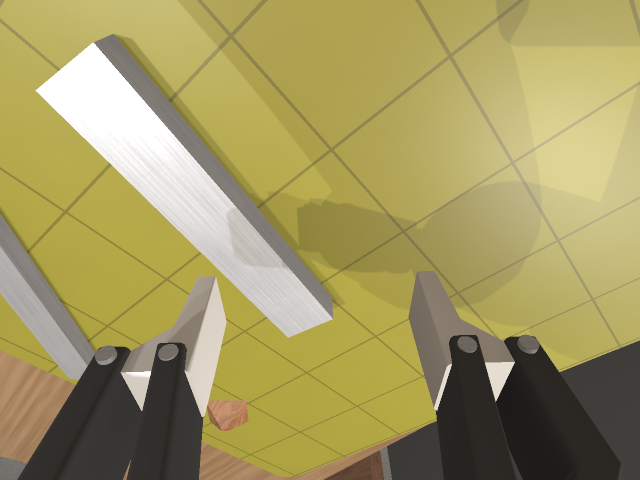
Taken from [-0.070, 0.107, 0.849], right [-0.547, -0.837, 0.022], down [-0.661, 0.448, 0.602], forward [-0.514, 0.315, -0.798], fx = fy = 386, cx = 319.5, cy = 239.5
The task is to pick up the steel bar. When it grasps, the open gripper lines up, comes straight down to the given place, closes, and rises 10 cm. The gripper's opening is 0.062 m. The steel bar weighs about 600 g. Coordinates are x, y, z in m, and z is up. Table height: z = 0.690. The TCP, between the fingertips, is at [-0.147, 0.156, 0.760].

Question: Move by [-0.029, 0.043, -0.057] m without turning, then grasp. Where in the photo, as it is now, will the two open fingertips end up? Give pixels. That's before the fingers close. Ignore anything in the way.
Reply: [215, 285] and [335, 282]

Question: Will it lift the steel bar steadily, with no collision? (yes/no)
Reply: no
